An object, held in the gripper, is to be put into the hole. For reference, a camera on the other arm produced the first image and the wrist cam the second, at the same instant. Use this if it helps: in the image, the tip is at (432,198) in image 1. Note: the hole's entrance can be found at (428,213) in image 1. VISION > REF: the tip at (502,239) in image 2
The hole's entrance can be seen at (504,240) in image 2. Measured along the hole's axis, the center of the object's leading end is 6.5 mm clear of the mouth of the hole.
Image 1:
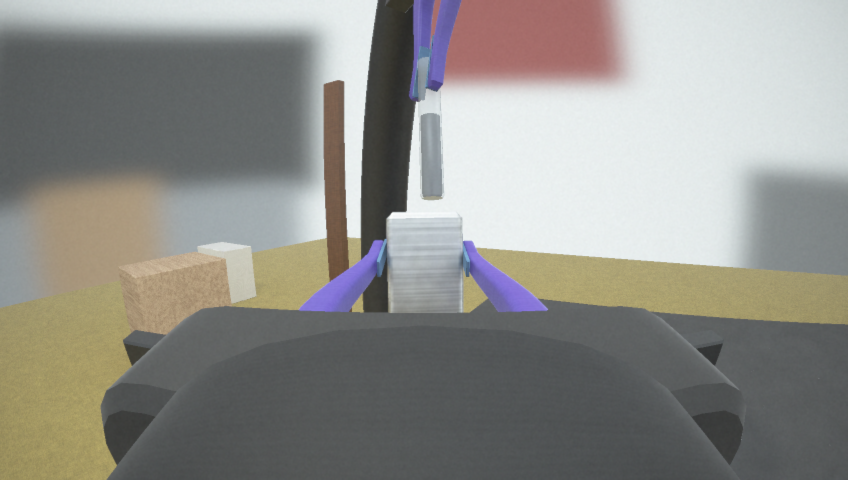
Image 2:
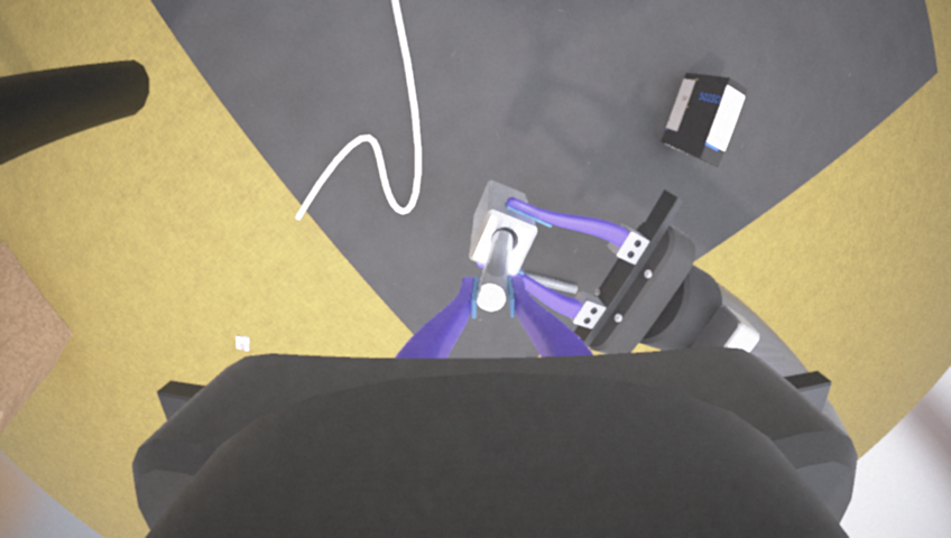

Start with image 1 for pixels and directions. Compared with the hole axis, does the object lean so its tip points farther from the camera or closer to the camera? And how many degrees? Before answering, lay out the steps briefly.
Tip at (432,198)
30 mm back along its center line: (430,131)
If it were straight, that would be at (430,128)
The difference has a component of 1.9 px farther from the camera
At about 0.62 px/mm, that's 1.9 / 0.62 = 3.1 mm
Its rear end leans asin(3.1 / 30) = 6° that way, so its tip points closer to the camera
Answer: closer, 6 degrees

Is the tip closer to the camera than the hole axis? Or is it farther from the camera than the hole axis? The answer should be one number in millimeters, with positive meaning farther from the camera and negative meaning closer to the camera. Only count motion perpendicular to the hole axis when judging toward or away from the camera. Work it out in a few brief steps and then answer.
Image 1: tip at (432,198), hole at (428,213)
Image 2: tip at (502,239), hole at (504,240)
Let g be the gap along the axis, d the offset away from image 1's camera, and s the offset to the right in image 1
s ≈ 1.7 mm
In image 1 it looks 6.4 mm out along the axis: 1.0 g - 0.05 d = 6.4
In image 2 it looks -1.0 mm across the axis (right is positive): -0.83 d + 0.56 s = -1.0
Solving: g = 6.5 mm, d = 2.4 mm
Answer: +2.4
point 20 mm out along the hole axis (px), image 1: (427,165)
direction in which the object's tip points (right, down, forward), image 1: [0.02, 1.00, -0.08]
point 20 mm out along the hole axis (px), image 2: (506,255)
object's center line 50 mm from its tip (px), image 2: (494,279)
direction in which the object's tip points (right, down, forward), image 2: [0.12, -0.36, 0.92]
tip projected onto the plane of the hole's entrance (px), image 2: (502,235)
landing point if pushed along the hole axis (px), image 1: (432,213)

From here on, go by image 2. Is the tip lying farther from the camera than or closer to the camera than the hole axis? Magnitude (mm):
closer, 2.7 mm

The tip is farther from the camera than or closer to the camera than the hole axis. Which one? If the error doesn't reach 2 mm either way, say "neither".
closer
